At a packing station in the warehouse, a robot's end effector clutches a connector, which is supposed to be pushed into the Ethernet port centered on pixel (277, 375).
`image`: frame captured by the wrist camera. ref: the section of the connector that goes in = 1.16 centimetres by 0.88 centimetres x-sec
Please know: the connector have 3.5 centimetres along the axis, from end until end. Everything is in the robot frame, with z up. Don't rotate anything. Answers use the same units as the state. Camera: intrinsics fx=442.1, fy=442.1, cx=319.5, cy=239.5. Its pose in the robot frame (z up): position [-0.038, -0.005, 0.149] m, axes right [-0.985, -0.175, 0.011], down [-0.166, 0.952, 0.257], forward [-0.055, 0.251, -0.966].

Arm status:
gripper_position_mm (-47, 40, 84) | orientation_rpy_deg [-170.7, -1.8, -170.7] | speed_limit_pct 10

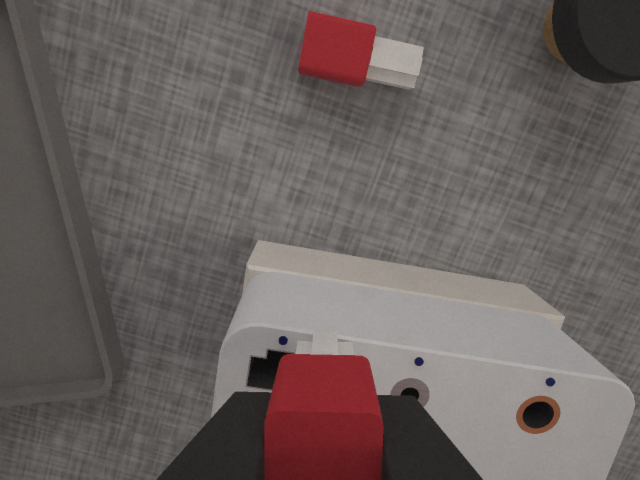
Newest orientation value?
[-170.7, -1.8, -170.7]
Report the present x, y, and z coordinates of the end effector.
(-47, 40, 84)
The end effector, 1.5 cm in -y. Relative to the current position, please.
(0, -15, 0)
